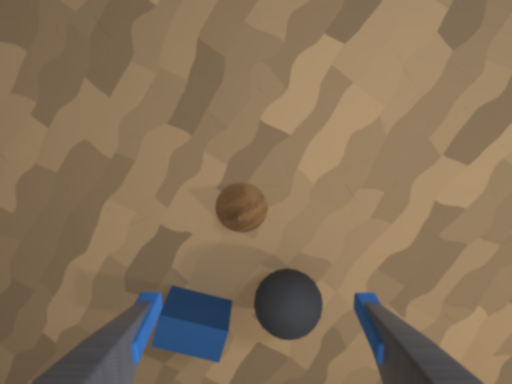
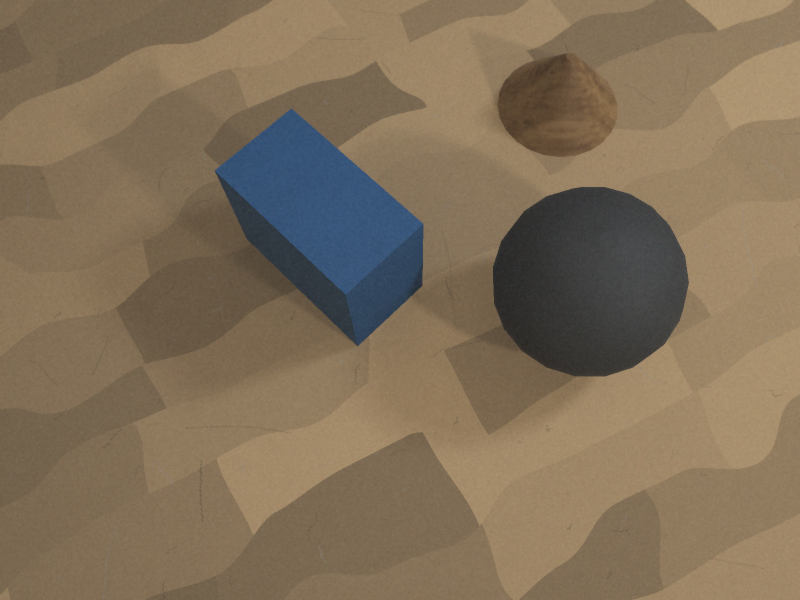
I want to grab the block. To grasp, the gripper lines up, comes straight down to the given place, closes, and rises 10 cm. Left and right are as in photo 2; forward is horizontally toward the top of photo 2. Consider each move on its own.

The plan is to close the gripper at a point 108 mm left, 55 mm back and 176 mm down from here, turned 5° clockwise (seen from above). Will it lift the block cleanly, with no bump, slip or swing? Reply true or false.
false

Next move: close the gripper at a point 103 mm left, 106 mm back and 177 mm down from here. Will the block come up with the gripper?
No.

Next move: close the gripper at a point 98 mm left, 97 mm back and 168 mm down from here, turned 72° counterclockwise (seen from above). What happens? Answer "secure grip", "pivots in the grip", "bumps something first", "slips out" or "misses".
secure grip

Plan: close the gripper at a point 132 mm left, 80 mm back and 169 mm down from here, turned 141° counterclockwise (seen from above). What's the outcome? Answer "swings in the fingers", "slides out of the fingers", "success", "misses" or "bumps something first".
slides out of the fingers

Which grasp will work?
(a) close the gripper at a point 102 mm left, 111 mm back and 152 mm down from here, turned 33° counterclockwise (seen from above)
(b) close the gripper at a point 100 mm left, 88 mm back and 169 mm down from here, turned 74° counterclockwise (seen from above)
(b)

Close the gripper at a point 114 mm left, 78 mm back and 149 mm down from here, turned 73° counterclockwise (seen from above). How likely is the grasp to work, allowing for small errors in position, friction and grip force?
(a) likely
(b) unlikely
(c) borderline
c

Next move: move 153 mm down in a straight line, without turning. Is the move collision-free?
Yes.

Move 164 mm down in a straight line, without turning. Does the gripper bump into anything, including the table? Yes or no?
No

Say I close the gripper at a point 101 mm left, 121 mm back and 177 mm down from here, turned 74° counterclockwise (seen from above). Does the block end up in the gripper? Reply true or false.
false
